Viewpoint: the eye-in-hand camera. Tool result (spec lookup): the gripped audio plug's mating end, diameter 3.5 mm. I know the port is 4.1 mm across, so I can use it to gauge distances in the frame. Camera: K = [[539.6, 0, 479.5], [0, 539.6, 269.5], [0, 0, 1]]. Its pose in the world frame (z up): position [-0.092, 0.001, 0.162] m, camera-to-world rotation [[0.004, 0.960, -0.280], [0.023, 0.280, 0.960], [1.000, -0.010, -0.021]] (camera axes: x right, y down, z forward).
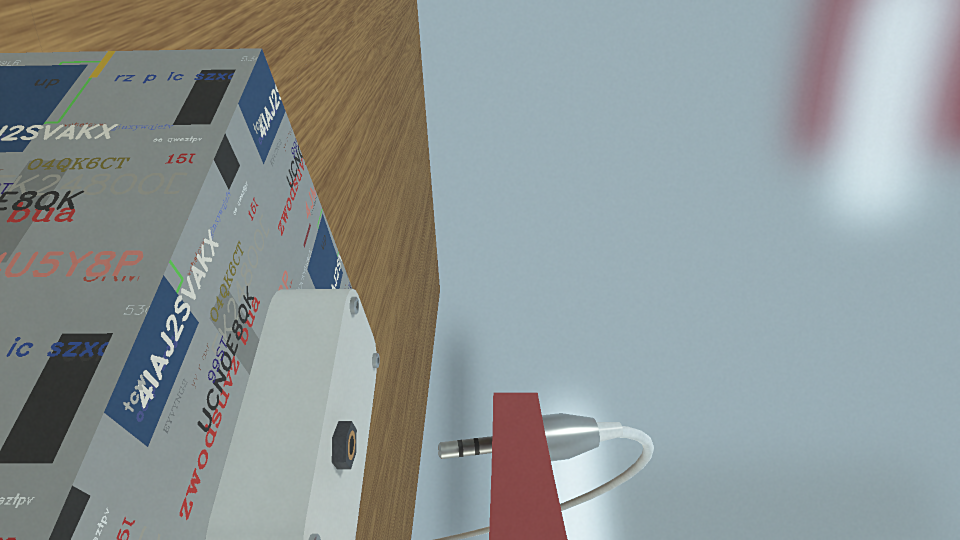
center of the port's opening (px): (351, 445)
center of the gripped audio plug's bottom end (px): (438, 451)
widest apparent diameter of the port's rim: 20 px
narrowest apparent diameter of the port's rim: 5 px
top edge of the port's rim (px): (352, 435)
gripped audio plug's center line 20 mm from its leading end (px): (529, 440)
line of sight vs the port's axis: 76°
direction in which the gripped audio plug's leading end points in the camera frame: [-0.99, 0.07, -0.14]
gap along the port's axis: 1.9 cm
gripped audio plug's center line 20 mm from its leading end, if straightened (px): (531, 450)
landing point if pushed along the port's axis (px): (351, 451)

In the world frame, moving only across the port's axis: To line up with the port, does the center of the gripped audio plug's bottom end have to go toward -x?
yes

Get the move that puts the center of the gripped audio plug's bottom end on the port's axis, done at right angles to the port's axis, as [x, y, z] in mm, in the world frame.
[-1.3, -0.3, 0.0]

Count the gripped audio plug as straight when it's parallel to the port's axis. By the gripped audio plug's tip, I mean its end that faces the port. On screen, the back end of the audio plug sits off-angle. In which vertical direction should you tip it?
Down

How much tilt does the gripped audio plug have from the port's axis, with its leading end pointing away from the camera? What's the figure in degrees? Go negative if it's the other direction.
-7

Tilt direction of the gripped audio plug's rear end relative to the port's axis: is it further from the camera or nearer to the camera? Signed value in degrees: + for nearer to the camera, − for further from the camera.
-7

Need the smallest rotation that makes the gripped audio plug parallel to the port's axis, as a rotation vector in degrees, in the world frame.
[8, 6, 0]

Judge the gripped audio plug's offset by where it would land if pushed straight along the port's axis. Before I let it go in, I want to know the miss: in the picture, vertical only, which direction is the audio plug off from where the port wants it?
Down

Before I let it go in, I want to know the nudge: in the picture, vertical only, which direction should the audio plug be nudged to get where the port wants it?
Up
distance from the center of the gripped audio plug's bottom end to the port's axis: 0.1 cm
